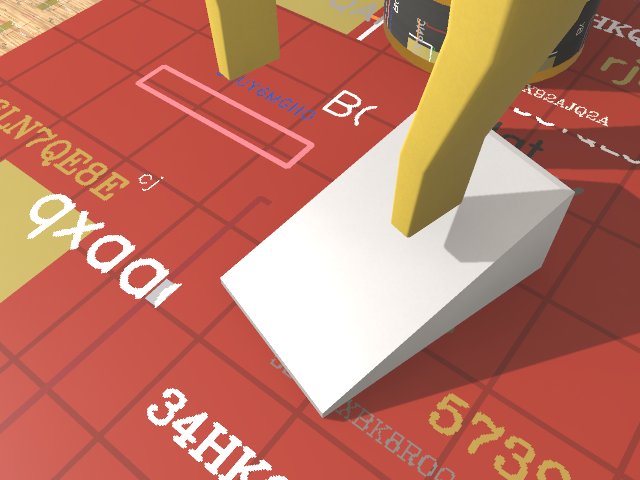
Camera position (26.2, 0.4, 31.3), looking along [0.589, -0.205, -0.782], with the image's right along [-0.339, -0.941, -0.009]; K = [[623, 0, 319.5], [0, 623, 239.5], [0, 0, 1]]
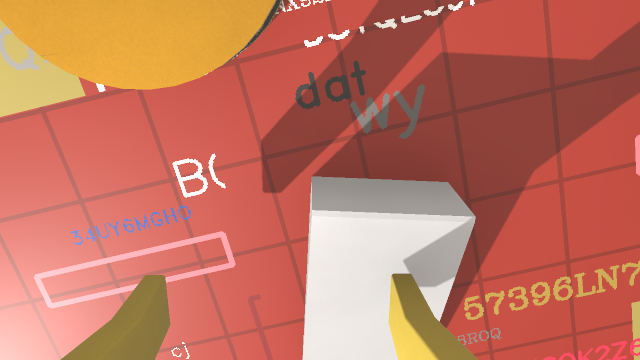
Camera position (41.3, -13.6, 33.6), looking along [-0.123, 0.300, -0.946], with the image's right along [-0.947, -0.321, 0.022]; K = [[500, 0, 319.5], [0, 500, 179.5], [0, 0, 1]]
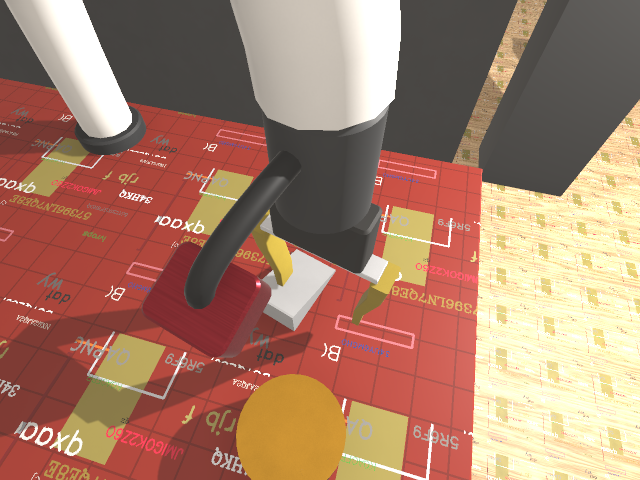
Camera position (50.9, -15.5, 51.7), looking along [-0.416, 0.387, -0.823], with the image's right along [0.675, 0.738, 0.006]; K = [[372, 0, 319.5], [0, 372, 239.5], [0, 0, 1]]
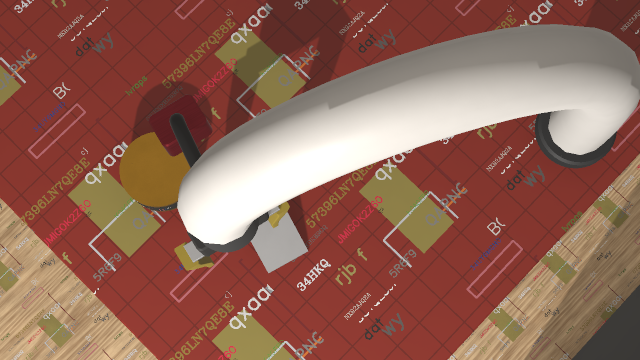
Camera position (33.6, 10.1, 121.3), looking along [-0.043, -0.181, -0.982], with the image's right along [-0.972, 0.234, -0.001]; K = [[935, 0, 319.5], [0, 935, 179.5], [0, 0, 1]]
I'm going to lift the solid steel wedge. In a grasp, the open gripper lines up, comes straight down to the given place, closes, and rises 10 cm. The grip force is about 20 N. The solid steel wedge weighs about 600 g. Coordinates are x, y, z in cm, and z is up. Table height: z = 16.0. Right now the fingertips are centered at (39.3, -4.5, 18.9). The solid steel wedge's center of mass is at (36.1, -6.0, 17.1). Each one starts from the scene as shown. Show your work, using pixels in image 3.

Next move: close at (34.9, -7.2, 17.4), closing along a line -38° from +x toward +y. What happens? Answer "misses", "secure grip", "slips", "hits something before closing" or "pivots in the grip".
Open fingertips: (271, 258) and (271, 324)
Their height above the table: 1.4 cm
Way in: clear.
The fingers overlap it by 1.9 cm from their tips.
They meet a corner or a slope.
That's too steep for friction to hold.
Answer: slips

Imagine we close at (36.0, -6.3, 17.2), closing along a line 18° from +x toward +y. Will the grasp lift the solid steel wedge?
Open fingertips: (255, 277) and (318, 309)
Their height above the table: 1.2 cm
Way in: clear.
The fingers overlap it by 1.6 cm from their tips.
Width at the pads: 5.1 cm
Once gripped, the pads press on it head-on.
Weight: about 600 g
Center of mass: (289, 291), 0.3 cm horizontally from the middle of where it's gripped
The pads can hold that.
Answer: Yes

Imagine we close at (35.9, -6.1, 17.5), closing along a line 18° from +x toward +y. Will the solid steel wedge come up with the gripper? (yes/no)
Open fingertips: (256, 273) and (318, 305)
Their height above the table: 1.5 cm
Way in: clear.
The fingers overlap it by 1.2 cm from their tips.
Width at the pads: 5.1 cm
Once gripped, the pads press on it head-on.
Weight: about 600 g
Center of mass: (289, 291), 0.1 cm horizontally from the middle of where it's gripped
The pads can hold that.
Answer: yes

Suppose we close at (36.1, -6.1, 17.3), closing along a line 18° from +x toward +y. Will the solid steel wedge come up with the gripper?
Open fingertips: (257, 275) and (320, 308)
Their height above the table: 1.3 cm
Way in: clear.
The fingers overlap it by 1.5 cm from their tips.
Width at the pads: 5.1 cm
Once gripped, the pads press on it head-on.
Weight: about 600 g
Center of mass: (289, 291), 0.2 cm horizontally from the middle of where it's gripped
The pads can hold that.
Answer: Yes.

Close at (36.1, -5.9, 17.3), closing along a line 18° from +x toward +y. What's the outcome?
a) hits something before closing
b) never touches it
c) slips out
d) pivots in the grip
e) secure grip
Open fingertips: (259, 275) and (321, 307)
Their height above the table: 1.3 cm
Way in: clear.
The fingers overlap it by 1.4 cm from their tips.
Width at the pads: 5.1 cm
Once gripped, the pads press on it head-on.
Weight: about 600 g
Center of mass: (289, 291), 0.0 cm horizontally from the middle of where it's gripped
The pads can hold that.
Answer: e

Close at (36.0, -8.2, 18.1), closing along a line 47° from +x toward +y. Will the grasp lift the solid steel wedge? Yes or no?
Open fingertips: (233, 299) and (309, 301)
Their height above the table: 2.1 cm
Way in: a finger hits the solid steel wedge at (309, 299).
Answer: No

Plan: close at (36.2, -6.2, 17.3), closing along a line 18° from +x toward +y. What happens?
Open fingertips: (258, 277) and (320, 309)
Their height above the table: 1.3 cm
Way in: clear.
The fingers overlap it by 1.5 cm from their tips.
Width at the pads: 5.1 cm
Once gripped, the pads press on it head-on.
Weight: about 600 g
Center of mass: (289, 291), 0.3 cm horizontally from the middle of where it's gripped
The pads can hold that.
Answer: It's held firmly, and lifts cleanly.
